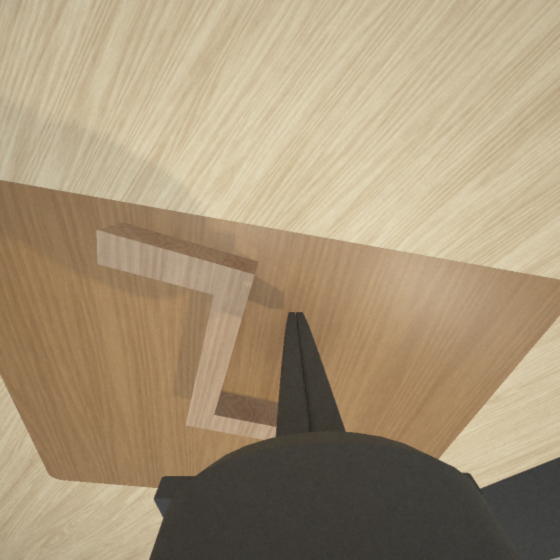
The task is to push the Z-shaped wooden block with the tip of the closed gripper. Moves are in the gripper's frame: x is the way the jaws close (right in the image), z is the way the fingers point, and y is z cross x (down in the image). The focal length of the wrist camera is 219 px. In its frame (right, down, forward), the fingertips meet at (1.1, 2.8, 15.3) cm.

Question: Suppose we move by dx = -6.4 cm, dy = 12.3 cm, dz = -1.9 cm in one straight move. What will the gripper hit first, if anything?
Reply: Nothing

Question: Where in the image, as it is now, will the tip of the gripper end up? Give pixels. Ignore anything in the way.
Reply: (220, 454)
